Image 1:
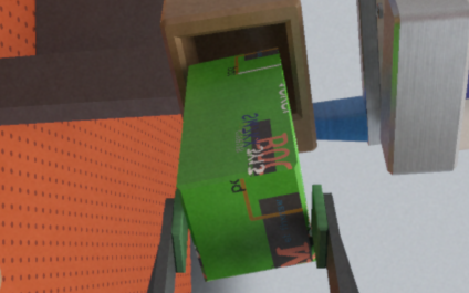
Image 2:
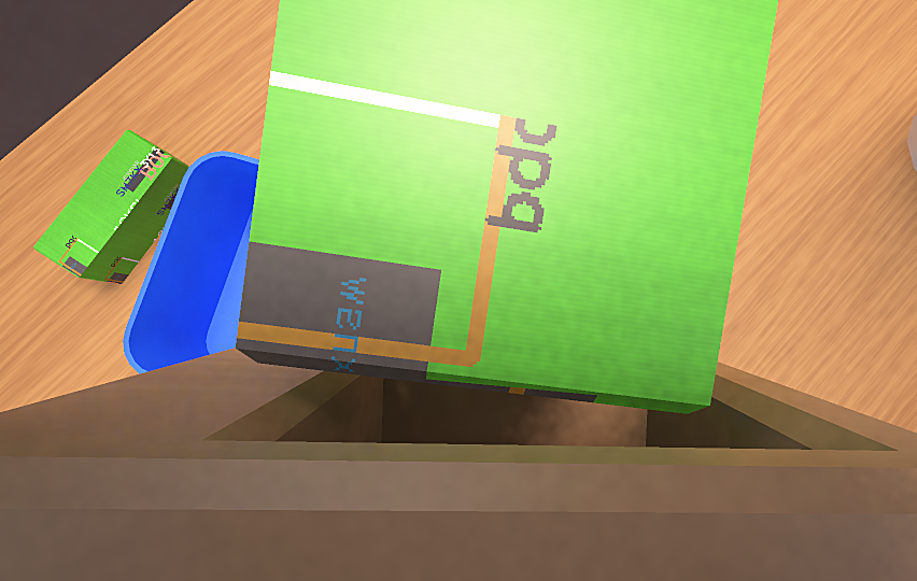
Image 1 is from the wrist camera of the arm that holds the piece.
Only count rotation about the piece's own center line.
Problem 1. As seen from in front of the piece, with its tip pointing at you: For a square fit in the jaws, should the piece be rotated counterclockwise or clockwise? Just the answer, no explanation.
Counterclockwise
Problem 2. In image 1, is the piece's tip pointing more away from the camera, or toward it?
Away
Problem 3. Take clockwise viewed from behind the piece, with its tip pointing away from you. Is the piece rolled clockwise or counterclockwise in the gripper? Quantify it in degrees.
10 degrees counterclockwise
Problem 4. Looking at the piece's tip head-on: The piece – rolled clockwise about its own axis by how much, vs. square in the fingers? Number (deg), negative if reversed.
+10
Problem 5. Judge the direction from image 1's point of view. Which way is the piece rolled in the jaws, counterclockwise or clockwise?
Counterclockwise
